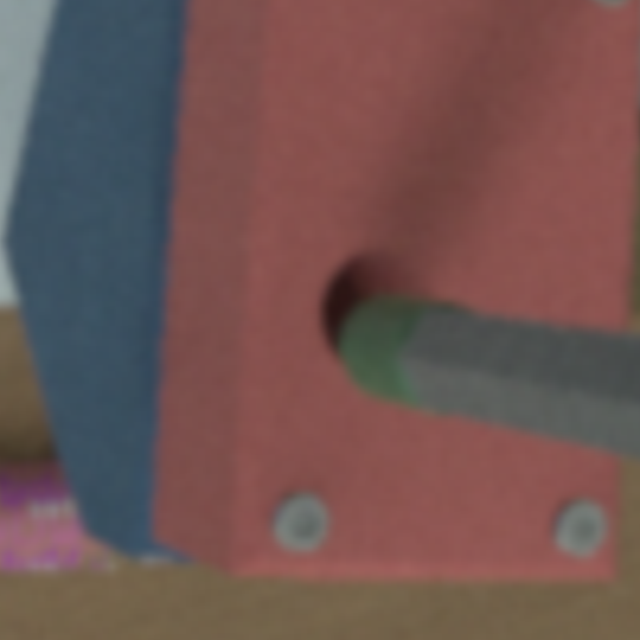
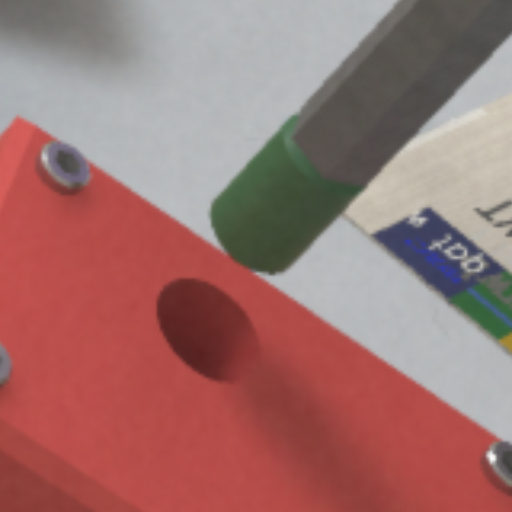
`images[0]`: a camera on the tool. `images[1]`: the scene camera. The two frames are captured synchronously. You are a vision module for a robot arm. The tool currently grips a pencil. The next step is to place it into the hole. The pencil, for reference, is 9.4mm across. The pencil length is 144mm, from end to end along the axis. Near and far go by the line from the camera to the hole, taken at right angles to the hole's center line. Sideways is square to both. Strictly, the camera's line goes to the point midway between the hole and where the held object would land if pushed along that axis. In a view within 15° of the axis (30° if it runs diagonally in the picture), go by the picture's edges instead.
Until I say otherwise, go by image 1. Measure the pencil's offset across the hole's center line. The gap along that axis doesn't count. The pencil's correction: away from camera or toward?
Away from the camera.
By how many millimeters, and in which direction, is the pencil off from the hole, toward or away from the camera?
2.7 mm toward the camera
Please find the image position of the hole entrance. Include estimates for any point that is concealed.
(379,313)
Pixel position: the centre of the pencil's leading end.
(387,346)
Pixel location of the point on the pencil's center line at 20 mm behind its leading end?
(478,364)
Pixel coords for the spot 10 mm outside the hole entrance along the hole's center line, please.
(422,317)
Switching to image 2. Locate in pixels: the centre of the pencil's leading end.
(247,239)
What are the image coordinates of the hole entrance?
(208,330)
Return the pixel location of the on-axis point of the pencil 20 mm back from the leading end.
(367,109)
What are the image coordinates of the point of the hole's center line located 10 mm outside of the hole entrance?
(268,271)
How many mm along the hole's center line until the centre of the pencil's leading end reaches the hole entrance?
9.4 mm
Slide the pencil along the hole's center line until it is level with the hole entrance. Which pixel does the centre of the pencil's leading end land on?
(191,294)
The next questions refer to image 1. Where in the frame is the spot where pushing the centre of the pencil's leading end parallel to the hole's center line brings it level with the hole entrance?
(348,341)
